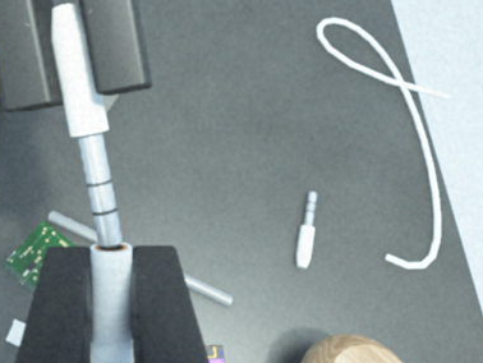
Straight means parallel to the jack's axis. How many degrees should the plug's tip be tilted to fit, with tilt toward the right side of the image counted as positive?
-10.2°
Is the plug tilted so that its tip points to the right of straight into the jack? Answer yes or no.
yes
